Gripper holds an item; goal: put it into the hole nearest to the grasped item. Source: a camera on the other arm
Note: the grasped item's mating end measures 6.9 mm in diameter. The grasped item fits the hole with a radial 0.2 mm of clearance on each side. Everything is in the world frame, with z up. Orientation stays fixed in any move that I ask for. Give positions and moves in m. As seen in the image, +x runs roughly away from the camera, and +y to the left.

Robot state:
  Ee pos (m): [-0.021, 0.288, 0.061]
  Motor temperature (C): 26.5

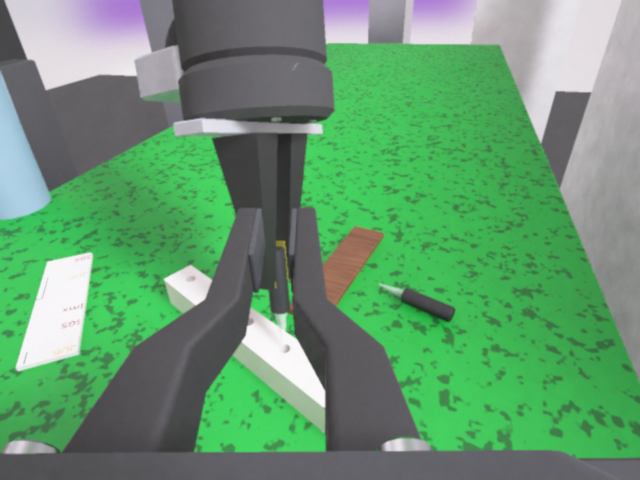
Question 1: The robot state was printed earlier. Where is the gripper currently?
[-0.021, 0.288, 0.061]

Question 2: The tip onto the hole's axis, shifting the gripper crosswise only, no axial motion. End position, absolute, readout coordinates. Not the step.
[-0.022, 0.288, 0.061]

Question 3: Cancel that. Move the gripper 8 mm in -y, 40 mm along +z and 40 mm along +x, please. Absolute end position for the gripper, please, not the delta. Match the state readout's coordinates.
[0.019, 0.280, 0.101]
